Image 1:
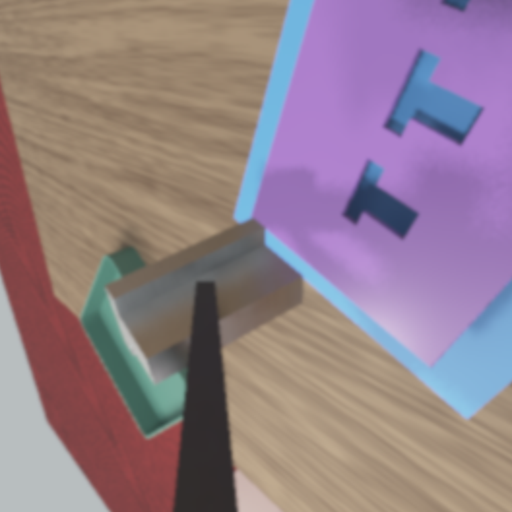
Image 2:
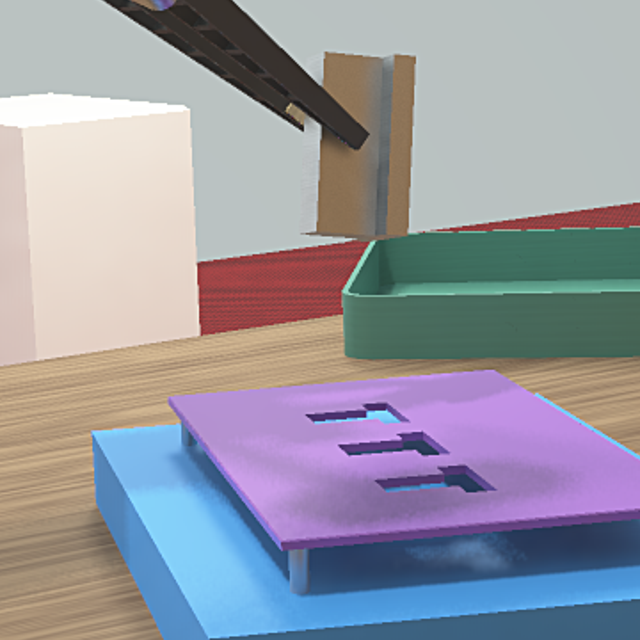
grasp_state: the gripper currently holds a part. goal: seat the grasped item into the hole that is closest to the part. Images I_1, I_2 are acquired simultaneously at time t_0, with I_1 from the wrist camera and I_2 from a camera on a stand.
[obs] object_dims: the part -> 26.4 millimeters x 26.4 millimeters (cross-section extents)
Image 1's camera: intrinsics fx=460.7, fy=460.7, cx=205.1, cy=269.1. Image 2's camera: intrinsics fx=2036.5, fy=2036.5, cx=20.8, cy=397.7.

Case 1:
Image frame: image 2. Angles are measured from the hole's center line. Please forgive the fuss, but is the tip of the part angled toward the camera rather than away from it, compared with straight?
Yes
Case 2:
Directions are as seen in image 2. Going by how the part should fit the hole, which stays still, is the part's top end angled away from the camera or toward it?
The top end is angled 13.9 degrees away from the camera.
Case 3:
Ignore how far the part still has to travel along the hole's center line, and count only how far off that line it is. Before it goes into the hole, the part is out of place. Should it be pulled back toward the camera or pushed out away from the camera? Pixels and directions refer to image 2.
Pulled back
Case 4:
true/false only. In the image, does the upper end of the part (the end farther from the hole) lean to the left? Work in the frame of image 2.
false
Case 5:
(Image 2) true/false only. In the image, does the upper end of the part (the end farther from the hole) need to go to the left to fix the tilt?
true
